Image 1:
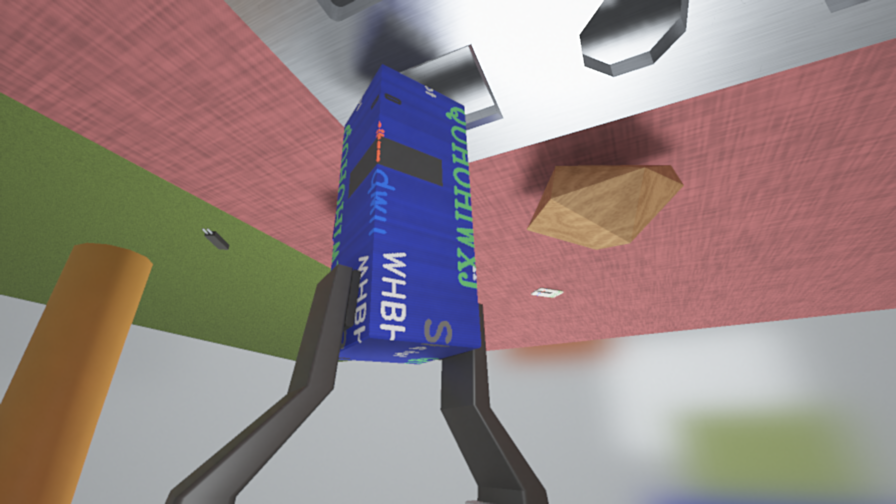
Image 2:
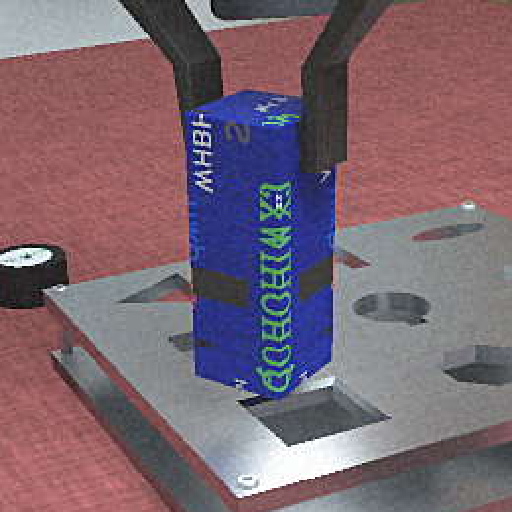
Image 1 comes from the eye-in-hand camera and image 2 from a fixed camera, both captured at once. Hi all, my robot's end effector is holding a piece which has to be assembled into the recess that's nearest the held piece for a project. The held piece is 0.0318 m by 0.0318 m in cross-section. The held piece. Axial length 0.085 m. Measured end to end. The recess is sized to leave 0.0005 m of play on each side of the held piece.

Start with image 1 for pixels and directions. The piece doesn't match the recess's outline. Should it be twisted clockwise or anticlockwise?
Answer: clockwise
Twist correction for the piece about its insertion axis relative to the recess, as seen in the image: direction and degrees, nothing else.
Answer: clockwise 31°
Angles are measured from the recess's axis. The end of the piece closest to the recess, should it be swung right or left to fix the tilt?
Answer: It should be swung right.
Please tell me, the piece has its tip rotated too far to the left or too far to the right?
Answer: Too far to the left.
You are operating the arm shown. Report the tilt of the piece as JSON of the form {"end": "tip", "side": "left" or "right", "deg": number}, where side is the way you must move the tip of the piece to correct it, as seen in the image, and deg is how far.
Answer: {"end": "tip", "side": "right", "deg": 2}
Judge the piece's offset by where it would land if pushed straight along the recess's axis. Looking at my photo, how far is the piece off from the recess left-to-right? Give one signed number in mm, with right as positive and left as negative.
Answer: -15 mm
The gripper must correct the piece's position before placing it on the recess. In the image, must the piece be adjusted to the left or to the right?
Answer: To the right
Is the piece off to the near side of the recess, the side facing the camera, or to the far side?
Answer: near
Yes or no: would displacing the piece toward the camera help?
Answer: No
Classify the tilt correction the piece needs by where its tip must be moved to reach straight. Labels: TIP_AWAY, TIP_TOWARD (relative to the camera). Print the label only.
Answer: TIP_AWAY
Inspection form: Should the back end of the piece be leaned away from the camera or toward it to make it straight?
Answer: The back end should be leaned 2° toward the camera.
